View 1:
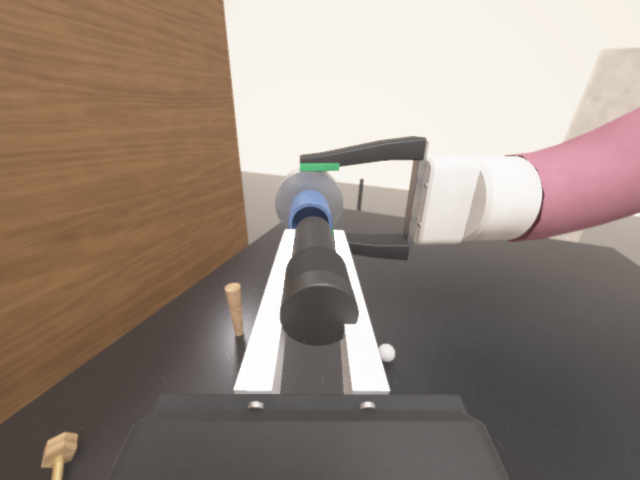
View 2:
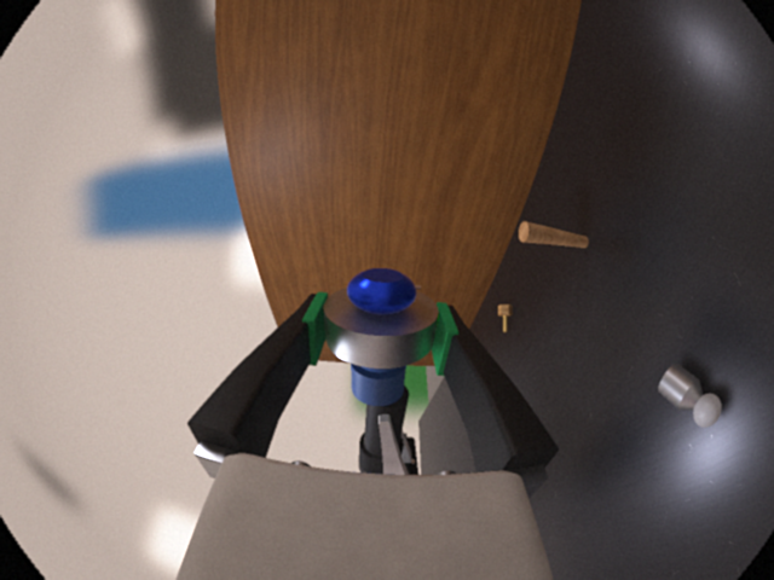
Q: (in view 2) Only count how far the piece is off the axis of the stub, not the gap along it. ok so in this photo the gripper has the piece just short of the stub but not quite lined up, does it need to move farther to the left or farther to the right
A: farther to the right
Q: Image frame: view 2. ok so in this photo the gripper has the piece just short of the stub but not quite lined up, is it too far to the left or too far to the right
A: too far to the left
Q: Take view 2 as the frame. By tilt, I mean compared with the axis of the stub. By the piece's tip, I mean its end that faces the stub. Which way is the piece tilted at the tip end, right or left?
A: Right
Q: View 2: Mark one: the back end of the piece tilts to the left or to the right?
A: left
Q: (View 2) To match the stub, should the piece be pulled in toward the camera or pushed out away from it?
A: Pulled in
